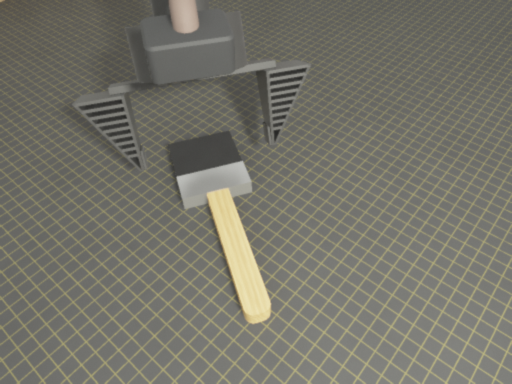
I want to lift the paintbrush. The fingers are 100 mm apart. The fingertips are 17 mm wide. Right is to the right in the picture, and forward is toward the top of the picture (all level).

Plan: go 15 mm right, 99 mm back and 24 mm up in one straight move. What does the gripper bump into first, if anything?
Nothing
